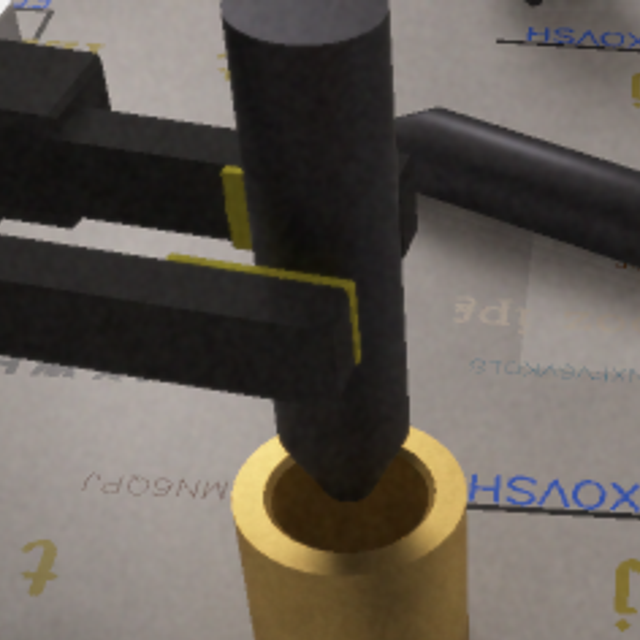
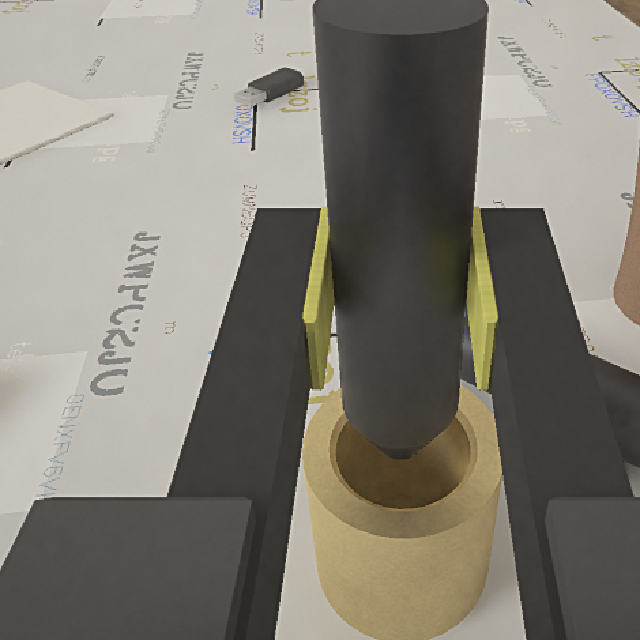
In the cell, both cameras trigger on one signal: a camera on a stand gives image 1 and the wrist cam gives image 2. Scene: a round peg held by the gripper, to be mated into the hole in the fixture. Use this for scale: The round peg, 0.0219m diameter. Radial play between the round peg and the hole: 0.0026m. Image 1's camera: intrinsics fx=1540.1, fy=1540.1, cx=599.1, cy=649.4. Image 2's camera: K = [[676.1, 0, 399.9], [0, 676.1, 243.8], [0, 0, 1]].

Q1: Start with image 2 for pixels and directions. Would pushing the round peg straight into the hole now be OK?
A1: Yes. It's lined up and straight, so guide it straight in.
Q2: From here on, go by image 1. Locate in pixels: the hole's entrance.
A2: (350, 492)
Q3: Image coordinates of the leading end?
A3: (349, 485)
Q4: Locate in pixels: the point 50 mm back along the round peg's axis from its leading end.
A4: (326, 236)
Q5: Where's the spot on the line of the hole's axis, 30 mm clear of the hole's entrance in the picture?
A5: (337, 352)
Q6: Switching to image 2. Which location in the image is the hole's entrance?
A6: (403, 444)
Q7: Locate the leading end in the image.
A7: (400, 441)
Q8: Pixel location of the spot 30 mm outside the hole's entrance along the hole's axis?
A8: (403, 334)
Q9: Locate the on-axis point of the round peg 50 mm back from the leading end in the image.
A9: (400, 236)
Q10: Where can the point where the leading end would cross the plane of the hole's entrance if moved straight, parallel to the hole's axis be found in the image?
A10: (400, 445)
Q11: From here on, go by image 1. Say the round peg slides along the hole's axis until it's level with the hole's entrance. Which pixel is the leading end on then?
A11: (349, 489)
